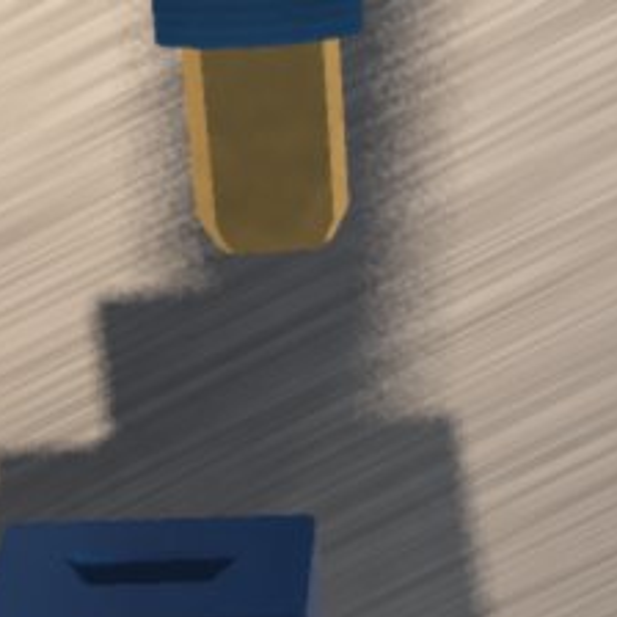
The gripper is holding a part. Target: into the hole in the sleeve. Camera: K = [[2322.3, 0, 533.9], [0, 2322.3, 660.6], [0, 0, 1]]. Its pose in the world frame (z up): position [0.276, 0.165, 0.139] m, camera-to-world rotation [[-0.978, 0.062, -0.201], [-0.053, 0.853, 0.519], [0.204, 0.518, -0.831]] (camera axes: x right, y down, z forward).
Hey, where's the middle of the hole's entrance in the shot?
x=151, y=567
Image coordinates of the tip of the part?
x=276, y=246
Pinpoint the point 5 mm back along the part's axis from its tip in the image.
x=267, y=129
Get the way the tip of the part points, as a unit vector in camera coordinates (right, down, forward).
[0.01, 0.83, 0.55]
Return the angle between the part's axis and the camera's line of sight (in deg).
67
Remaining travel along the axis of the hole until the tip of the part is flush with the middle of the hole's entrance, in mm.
15.3 mm
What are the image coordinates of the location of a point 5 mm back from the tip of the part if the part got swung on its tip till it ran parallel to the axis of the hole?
x=266, y=129
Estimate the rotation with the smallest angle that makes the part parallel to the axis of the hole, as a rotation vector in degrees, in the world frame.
[0, 0, 1]
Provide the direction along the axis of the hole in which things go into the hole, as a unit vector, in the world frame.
[-0.08, 1.00, -0.03]
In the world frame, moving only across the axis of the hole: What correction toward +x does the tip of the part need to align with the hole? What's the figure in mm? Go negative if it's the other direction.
6.7
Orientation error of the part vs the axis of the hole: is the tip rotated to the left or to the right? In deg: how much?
1° left
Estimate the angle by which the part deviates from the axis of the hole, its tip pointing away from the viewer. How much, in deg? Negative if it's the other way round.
-1
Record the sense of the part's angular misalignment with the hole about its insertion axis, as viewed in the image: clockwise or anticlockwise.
anticlockwise
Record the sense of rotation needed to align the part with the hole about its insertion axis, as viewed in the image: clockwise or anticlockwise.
clockwise
